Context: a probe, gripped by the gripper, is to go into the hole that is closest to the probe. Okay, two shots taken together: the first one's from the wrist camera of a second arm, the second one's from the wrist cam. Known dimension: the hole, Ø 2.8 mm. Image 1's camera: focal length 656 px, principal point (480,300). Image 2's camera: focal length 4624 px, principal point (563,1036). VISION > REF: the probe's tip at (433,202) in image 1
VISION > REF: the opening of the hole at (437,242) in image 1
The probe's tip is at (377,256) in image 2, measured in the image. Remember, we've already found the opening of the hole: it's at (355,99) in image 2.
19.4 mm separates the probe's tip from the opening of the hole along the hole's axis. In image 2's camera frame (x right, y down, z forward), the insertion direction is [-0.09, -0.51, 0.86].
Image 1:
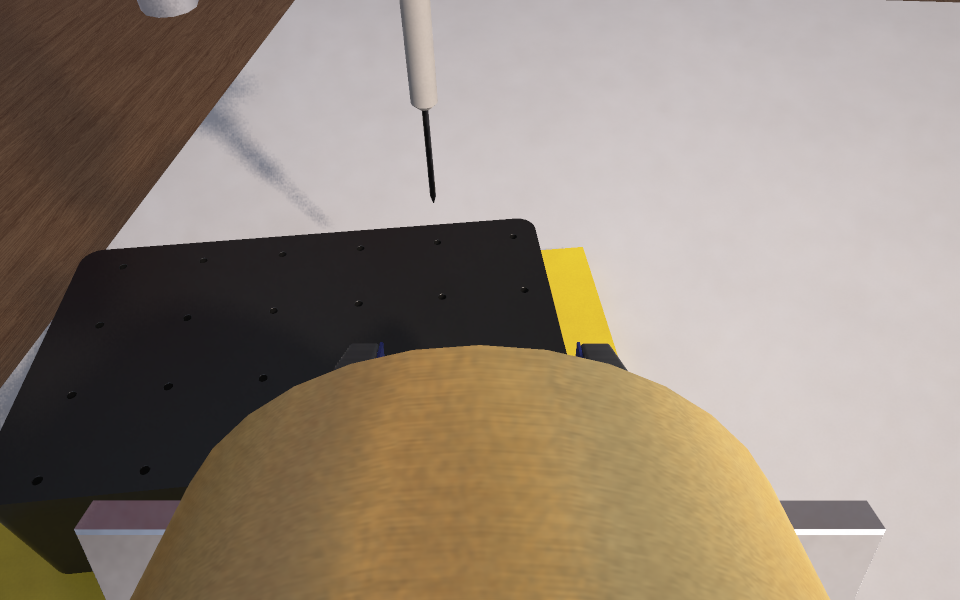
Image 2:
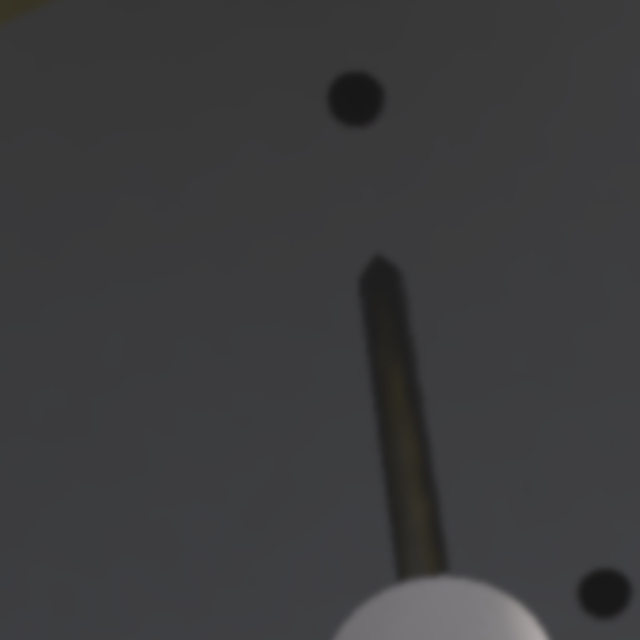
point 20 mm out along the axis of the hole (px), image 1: (434,200)
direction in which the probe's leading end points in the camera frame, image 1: [0.02, 0.68, 0.74]
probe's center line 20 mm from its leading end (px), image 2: (405,444)
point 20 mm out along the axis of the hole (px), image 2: (377,249)
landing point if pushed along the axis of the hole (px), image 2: (355,111)
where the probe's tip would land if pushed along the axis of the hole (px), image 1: (436,243)

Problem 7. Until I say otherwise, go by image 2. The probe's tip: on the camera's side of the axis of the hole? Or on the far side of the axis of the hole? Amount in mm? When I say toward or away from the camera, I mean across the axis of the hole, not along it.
1 mm to the far side

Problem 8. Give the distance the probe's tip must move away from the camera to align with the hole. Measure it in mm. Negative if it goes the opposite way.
-1

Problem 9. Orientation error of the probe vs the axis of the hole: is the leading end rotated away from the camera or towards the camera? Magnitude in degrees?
1° towards
